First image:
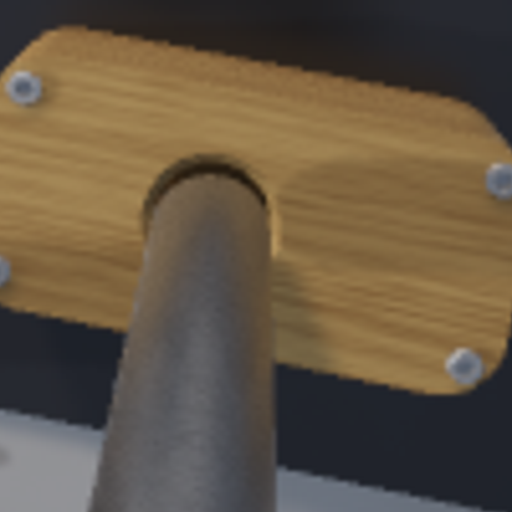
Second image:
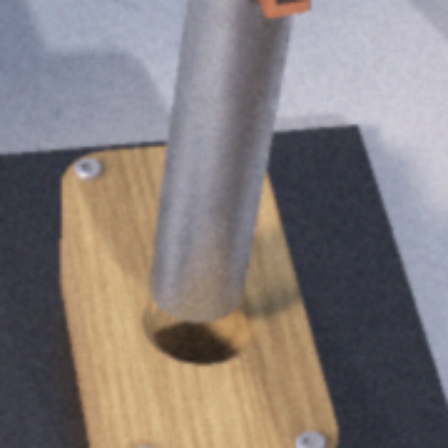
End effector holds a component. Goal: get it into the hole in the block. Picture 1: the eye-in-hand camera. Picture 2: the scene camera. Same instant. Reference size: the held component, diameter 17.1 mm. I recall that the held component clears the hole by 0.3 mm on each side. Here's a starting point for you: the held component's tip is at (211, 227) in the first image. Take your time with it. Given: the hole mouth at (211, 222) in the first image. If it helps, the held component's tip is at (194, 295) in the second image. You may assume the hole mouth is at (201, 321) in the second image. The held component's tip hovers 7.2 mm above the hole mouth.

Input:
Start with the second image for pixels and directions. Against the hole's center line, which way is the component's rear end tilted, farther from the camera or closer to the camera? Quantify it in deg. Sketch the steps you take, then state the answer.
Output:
If it were straight, the component would be seen about 43° from end-on
It's seen about 44° from end-on
Its rear end leans 44 - 43 = 1° farther from the camera, so its tip points closer to the camera
So: 1 degree farther

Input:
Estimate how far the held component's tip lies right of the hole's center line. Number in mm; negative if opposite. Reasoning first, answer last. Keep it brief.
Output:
Tip at (194, 295), hole at (201, 321)
Gap along the axis ≈ 7.2 mm
Pushed straight in, it lands at (192, 322)
Its miss has a component of 8.5 px left
Scale that way ≈ 5.58 px/mm
Offset = 8.5 / 5.58 = 1.5 mm
So: -1.5

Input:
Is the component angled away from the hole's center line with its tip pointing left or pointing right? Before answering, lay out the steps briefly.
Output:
Tip at (194, 295)
50 mm back along its center line: (228, 81)
If it were straight, that would be at (209, 83)
The difference has a component of 18.5 px right
At about 6.19 px/mm, that's 18.5 / 6.19 = 3.0 mm
Its rear end leans asin(3.0 / 50) = 3° that way, so its tip points left
So: left
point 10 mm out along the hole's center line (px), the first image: (209, 244)
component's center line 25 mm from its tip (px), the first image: (203, 302)
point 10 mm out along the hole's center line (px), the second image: (204, 283)
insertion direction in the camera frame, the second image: [-0.01, 0.69, 0.72]
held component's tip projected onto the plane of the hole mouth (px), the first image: (212, 212)

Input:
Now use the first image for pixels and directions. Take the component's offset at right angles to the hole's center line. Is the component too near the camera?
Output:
Yes
